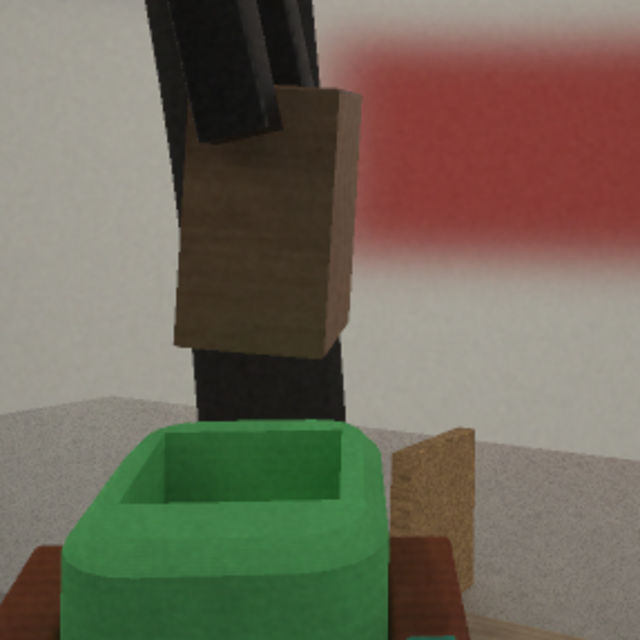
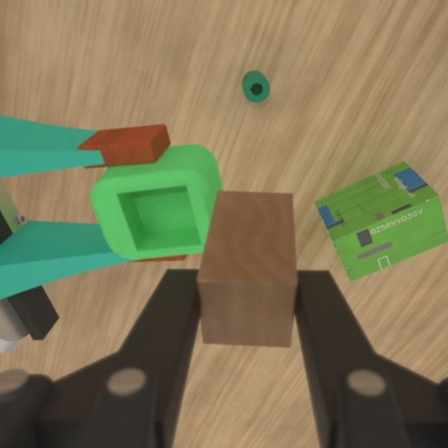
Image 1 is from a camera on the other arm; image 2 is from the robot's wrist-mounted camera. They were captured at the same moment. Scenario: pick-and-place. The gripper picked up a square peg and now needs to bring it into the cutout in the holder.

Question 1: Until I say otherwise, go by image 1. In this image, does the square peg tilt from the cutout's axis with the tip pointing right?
No
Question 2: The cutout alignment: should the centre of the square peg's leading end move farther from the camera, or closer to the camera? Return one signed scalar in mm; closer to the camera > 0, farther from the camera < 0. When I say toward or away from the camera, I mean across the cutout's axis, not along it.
29.1
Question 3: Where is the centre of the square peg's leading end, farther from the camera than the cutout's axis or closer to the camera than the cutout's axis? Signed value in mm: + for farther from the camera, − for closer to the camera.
29.1
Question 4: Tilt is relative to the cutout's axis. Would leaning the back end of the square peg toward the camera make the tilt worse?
Yes
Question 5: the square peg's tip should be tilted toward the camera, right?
yes
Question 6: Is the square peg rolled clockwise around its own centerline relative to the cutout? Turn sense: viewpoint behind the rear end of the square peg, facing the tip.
Yes
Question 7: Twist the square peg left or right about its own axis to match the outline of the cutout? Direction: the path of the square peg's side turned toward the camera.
Right
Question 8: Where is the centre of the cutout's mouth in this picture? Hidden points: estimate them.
(243, 462)
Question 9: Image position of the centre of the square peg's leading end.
(267, 335)
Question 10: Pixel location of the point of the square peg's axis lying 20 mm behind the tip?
(275, 194)
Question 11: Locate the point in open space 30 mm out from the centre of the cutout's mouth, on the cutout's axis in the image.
(246, 185)
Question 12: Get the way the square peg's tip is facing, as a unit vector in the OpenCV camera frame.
[-0.06, 1.00, -0.01]
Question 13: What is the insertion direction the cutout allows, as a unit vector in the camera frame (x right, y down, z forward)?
[0.00, 1.00, -0.05]
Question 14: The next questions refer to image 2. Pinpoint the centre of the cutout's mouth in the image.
(160, 220)
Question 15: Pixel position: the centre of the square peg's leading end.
(254, 221)
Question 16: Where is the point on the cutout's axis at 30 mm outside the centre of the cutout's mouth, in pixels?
(134, 284)
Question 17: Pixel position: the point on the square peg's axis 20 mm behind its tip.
(250, 268)
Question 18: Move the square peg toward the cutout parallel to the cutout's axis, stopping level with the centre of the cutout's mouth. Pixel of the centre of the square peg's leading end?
(254, 208)
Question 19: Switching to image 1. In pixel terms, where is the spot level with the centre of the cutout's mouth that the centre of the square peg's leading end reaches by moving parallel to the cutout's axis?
(266, 388)
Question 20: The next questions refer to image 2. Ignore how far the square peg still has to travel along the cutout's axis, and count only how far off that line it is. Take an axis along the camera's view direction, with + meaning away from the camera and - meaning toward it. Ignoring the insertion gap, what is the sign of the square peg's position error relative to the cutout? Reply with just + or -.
-
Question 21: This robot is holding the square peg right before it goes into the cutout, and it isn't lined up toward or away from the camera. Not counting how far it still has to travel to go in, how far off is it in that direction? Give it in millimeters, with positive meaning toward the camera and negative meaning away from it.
+11.3 mm
